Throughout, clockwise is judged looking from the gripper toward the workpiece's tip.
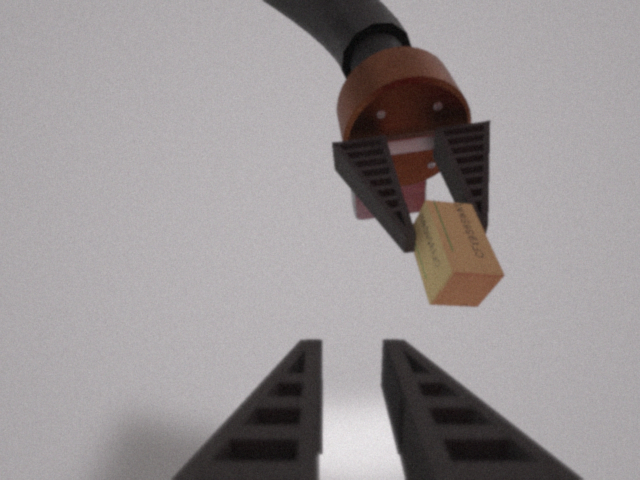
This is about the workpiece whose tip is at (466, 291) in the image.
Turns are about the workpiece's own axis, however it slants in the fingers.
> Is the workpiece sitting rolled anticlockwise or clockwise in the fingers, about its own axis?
anticlockwise

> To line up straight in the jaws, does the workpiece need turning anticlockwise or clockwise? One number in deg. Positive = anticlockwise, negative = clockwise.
-18
